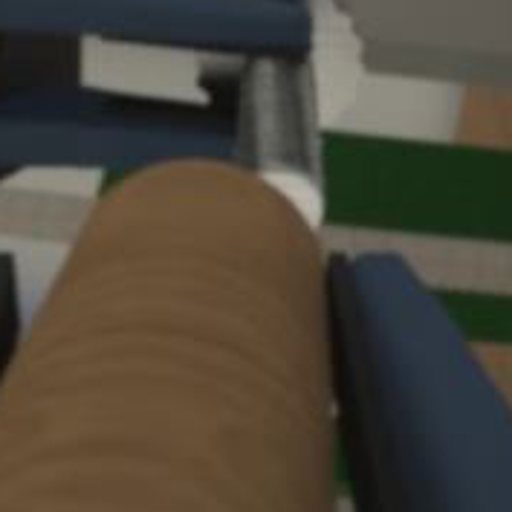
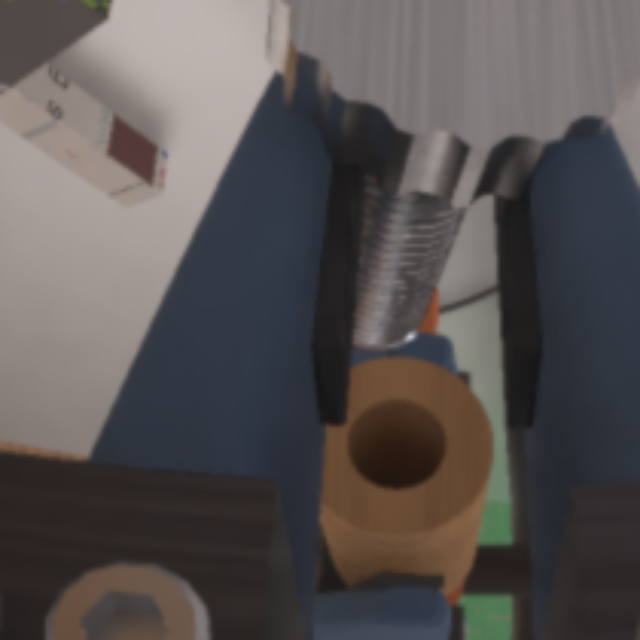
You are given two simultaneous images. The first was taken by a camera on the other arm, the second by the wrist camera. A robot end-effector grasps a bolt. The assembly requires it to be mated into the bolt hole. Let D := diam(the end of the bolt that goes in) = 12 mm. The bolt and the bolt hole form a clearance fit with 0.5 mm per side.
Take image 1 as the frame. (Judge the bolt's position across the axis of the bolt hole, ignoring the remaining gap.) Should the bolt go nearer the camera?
Yes
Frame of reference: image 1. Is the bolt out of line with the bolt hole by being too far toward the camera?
No
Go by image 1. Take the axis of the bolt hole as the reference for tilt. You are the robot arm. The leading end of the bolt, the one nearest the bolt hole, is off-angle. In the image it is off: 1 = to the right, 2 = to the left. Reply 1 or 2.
1
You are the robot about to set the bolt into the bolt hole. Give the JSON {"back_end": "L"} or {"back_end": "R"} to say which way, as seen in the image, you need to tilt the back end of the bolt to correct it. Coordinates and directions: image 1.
{"back_end": "R"}
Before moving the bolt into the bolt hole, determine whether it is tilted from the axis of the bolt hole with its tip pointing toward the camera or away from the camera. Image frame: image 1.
away
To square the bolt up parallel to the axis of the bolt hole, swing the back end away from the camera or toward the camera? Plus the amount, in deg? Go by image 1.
away, 9 degrees
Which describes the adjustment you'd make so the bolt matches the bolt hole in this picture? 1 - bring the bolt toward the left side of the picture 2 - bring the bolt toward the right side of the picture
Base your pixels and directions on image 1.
1
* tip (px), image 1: (278, 210)
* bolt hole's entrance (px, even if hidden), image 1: (197, 280)
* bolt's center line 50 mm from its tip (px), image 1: (279, 63)
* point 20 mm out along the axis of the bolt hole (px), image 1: (211, 210)
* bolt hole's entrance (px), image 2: (396, 444)
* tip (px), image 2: (374, 305)
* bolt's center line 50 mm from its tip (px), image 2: (451, 42)
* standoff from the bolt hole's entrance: 27.3 mm
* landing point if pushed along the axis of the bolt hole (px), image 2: (381, 389)
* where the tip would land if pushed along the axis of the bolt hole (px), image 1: (274, 305)
